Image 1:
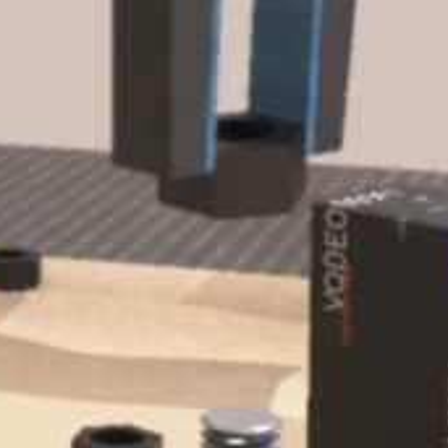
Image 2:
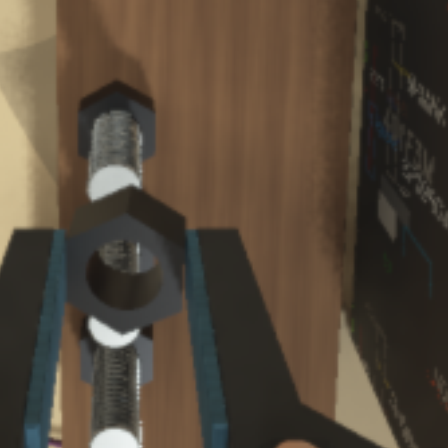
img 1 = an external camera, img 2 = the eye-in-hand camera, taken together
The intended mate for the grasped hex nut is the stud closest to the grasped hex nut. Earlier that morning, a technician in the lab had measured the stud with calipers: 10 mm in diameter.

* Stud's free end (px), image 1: (241,416)
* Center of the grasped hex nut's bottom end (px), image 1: (232,198)
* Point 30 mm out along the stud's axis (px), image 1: (246,167)
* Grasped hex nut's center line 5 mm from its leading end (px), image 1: (232,158)
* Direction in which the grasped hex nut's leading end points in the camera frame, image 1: [0.04, 0.98, 0.18]
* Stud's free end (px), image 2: (114,189)
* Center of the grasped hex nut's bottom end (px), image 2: (130,241)
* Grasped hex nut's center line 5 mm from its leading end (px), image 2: (126,260)
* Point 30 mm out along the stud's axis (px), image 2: (111,285)
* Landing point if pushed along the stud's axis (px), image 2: (129,167)
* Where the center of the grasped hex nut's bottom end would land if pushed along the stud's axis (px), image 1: (229,404)

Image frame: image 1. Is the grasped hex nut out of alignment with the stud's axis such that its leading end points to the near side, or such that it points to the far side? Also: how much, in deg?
Far side, 6.1 degrees

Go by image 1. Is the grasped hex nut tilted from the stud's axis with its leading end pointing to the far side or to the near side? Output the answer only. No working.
Far side

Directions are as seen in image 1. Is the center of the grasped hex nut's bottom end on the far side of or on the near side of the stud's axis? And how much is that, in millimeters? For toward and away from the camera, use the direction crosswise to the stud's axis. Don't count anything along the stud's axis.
Far side, 5 mm

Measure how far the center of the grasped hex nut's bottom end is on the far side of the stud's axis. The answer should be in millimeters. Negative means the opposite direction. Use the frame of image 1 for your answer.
5

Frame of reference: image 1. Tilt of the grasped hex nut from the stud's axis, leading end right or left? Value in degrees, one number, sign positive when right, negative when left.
1.6

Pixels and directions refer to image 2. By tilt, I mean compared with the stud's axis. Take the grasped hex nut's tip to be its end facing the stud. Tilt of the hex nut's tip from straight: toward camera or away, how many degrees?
Toward, 2.8°

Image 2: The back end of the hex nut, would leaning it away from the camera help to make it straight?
No
